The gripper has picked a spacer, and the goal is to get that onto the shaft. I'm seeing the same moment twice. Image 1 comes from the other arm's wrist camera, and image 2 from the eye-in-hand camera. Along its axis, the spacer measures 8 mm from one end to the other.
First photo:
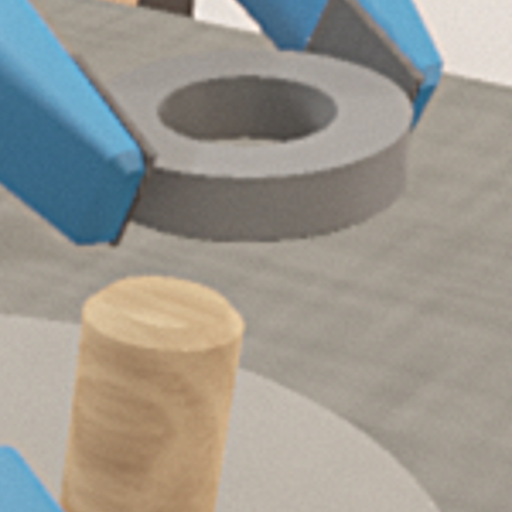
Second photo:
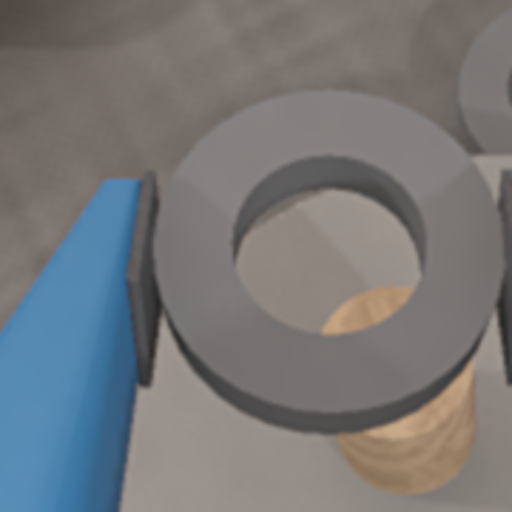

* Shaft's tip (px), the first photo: (165, 301)
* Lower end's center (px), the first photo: (244, 174)
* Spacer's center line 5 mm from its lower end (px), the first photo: (245, 133)
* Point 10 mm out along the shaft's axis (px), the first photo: (176, 220)
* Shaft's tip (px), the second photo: (392, 354)
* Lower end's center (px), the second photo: (328, 272)
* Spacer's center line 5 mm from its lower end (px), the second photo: (329, 253)
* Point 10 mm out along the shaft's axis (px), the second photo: (386, 323)
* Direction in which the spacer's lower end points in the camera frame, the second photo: [-0.03, 0.45, 0.89]
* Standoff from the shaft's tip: 16.0 mm
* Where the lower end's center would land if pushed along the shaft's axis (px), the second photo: (343, 326)
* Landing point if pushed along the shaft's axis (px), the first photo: (224, 305)
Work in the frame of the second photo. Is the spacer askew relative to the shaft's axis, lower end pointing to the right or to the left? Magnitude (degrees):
Left, 7°
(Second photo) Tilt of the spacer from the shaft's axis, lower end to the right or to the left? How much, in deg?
Left, 7°
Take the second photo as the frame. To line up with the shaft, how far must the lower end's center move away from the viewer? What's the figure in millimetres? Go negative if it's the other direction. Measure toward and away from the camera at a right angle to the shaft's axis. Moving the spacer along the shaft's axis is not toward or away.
-4.7
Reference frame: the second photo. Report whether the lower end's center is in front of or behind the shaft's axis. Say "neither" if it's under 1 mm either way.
Behind
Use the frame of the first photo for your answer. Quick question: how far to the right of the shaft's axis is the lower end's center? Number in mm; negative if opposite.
+6.6
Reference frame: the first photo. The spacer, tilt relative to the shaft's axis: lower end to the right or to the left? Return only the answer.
Right
